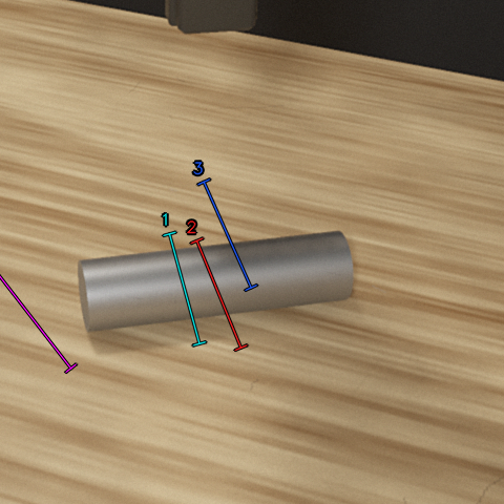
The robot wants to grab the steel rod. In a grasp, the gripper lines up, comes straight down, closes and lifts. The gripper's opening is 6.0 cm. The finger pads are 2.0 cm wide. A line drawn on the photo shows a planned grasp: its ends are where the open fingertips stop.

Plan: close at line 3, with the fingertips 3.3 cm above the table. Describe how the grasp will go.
The fingers miss it, and close on air.
